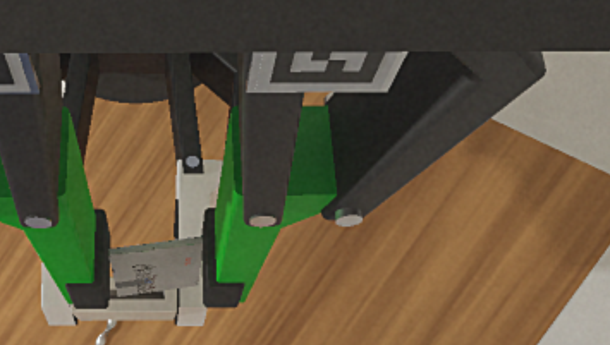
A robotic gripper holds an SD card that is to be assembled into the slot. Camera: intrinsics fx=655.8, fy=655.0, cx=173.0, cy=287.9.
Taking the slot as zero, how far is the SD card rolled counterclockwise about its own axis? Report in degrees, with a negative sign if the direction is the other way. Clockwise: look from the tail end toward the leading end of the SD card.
+8

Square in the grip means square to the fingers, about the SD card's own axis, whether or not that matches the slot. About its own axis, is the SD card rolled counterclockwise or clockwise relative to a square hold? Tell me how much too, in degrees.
Counterclockwise, 8 degrees

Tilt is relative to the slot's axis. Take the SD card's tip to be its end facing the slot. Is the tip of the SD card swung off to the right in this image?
Yes.

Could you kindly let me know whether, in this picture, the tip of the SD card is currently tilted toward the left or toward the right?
The tip is tilted toward the right.

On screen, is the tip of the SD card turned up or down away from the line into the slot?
down

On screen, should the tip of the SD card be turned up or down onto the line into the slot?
up
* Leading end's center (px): (157, 288)
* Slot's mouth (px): (123, 294)
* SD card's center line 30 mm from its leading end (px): (155, 249)
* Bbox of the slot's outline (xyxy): [82, 289, 164, 299]
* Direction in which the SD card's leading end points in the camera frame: [-0.01, 0.33, 0.94]

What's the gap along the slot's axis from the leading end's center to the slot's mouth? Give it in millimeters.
Hard to tell when looking along the axis: probably 0 to 11 mm. A look from the side would help.
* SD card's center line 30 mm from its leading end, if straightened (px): (159, 268)
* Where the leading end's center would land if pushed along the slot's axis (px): (157, 292)
